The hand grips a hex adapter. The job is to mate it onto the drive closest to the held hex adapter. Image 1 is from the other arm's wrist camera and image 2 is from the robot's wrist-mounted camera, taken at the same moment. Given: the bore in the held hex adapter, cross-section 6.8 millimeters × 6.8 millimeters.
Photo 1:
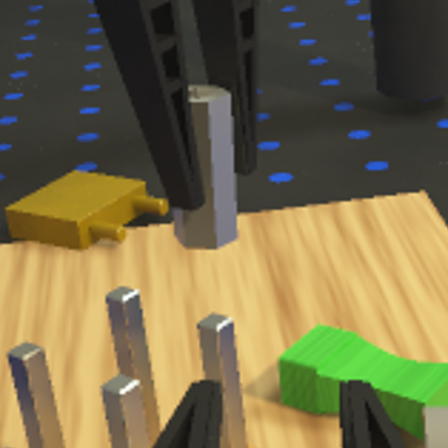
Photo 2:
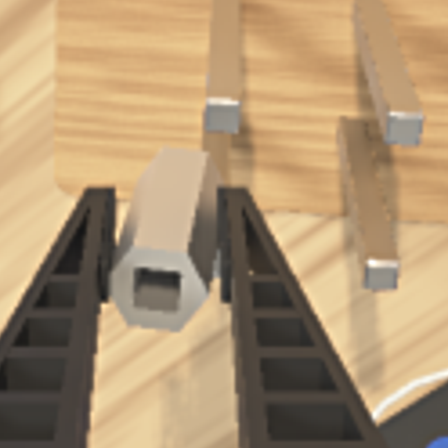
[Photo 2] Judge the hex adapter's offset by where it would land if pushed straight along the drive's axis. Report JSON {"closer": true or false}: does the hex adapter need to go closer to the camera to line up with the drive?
{"closer": true}
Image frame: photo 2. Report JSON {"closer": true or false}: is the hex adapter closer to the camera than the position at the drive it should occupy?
{"closer": false}
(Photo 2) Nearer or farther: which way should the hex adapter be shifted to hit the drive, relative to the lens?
Nearer
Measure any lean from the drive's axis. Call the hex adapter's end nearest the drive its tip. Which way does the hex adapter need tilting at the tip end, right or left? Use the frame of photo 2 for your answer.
Left
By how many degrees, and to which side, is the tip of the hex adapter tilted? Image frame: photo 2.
4° to the right
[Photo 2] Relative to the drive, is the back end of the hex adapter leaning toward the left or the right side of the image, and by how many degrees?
Toward the left side, 4 degrees
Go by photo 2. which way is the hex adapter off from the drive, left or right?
left
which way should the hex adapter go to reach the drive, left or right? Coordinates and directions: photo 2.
right
